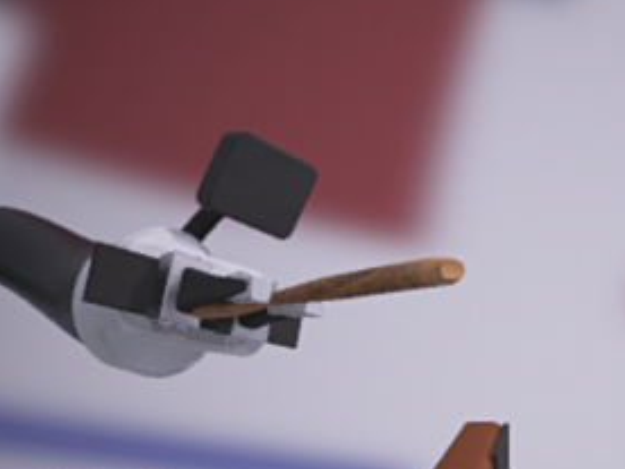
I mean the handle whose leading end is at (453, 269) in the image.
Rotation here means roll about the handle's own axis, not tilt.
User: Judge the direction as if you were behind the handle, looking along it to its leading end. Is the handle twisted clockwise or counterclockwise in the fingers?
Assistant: Clockwise
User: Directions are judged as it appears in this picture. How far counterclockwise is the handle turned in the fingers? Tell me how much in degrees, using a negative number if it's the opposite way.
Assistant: 18
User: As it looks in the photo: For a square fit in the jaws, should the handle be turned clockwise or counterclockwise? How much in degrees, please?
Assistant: Clockwise, 18°
